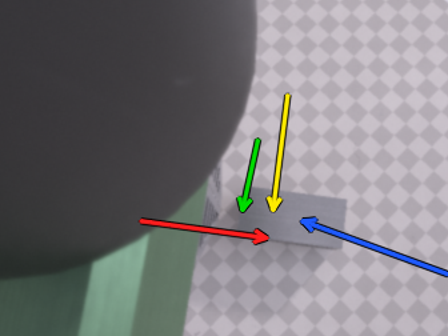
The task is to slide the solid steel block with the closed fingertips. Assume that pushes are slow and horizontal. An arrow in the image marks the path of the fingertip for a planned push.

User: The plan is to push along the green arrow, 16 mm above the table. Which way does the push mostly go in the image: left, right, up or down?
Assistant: down

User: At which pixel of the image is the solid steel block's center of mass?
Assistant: (290, 219)

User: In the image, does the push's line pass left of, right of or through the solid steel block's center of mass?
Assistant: Left of it

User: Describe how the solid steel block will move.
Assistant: It slides, and turns counterclockwise by about 30° (seen from above).
